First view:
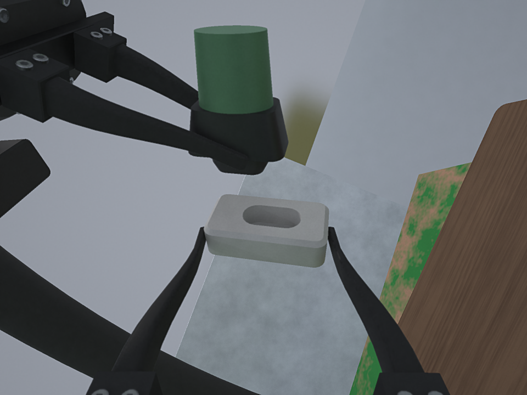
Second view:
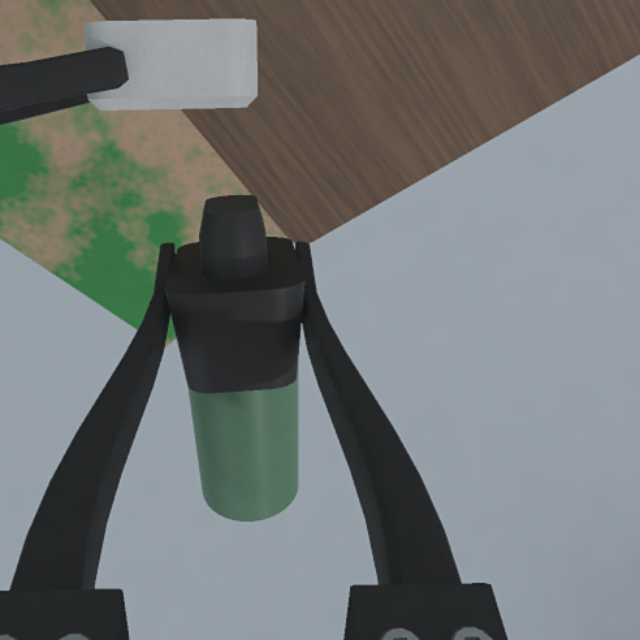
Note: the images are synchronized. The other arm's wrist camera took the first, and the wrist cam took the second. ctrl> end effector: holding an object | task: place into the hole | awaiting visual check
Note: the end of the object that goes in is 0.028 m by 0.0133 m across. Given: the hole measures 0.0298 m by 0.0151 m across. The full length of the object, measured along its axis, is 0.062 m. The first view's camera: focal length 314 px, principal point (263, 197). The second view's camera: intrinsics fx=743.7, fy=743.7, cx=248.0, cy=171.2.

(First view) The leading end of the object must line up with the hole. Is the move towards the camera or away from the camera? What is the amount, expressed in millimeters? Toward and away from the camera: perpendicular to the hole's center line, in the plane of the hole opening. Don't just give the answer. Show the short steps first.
The first view: tip at (241, 168), hole at (271, 216)
The second view: tip at (230, 203), hole at (182, 104)
Let g be the gap along the axis, d the offset away from the first view's camera, and s the offset to the right in the first view
s ≈ -13.8 mm
In the first view it looks 24.2 mm out along the axis: 0.74 g + 0.67 d + 0.04 s = 24.2
In the second view it looks 9.5 mm across the axis (right is positive): 0.95 d + 0.31 s = 9.5
Solving: g = 20.3 mm, d = 14.5 mm
Answer: Towards, 14.5 mm
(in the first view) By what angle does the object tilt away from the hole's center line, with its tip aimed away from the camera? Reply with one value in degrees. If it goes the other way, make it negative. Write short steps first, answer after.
If it were straight, the object would be seen about 57° from end-on
It's seen about 59° from end-on
Its rear end leans 59 - 57 = 2° away from the camera, so its tip points towards the camera
Answer: -2
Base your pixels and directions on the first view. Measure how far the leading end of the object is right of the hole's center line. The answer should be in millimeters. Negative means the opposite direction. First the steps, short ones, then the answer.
Tip at (241, 168), hole at (271, 216)
Gap along the axis ≈ 20.2 mm
Pushed straight in, it lands at (244, 199)
Its miss has a component of 26.4 px left
Scale that way ≈ 1.92 px/mm
Offset = 26.4 / 1.92 = 13.8 mm
Answer: -13.8
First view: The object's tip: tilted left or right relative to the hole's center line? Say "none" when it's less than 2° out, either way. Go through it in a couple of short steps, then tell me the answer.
Tip at (241, 168)
50 mm back along its center line: (232, 61)
If it were straight, that would be at (230, 63)
The difference has a component of 1.8 px right
At about 2.49 px/mm, that's 1.8 / 2.49 = 0.7 mm
Its rear end leans asin(0.7 / 50) = 1° that way, so its tip points left
Answer: none
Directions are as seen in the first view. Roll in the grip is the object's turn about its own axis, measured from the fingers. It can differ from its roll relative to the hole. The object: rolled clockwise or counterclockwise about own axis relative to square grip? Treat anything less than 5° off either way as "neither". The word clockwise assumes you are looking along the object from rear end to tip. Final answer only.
neither
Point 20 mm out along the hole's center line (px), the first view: (270, 184)
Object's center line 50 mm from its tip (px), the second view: (246, 431)
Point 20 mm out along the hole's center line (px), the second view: (184, 191)
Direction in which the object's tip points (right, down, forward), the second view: [-0.07, -0.99, -0.12]
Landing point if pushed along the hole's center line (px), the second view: (228, 105)
